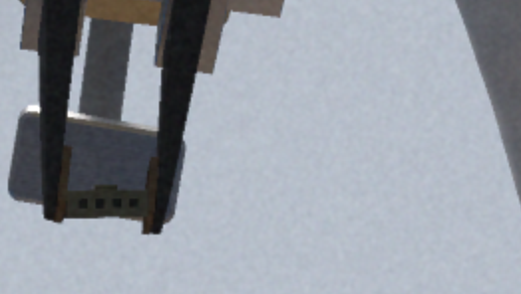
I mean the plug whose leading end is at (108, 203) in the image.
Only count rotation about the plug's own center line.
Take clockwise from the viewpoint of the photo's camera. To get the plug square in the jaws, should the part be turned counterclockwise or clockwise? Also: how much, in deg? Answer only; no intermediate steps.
Clockwise, 8 degrees
